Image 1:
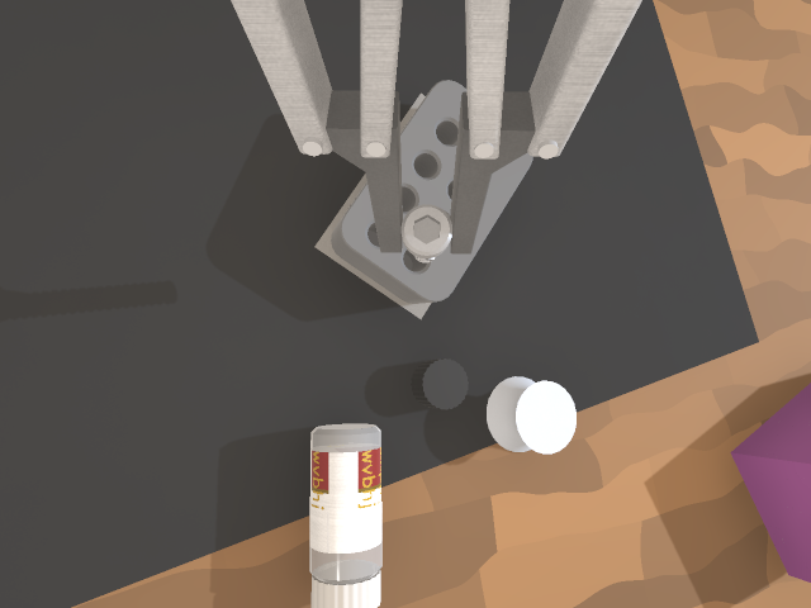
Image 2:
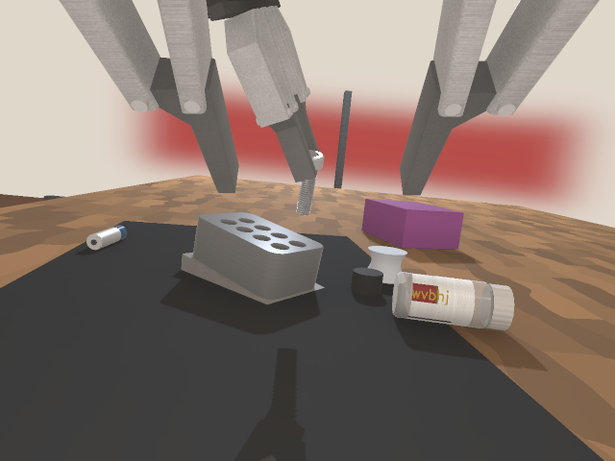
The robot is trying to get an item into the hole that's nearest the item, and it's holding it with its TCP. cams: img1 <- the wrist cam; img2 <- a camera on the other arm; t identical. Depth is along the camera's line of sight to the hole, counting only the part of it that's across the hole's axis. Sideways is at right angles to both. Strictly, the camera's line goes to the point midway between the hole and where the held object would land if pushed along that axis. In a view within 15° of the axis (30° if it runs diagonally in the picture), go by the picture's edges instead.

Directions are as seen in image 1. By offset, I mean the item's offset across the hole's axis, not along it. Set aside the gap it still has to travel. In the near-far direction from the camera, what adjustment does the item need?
Move it farther from the camera.
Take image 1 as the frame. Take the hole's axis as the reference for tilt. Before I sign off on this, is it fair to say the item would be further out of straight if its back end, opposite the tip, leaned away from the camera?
No
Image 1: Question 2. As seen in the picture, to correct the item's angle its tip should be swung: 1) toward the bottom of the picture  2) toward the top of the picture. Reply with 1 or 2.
2
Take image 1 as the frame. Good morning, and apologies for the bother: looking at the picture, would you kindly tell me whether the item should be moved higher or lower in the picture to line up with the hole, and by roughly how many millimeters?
Lower, by 1.7 mm
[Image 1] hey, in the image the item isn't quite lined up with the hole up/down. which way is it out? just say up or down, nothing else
up
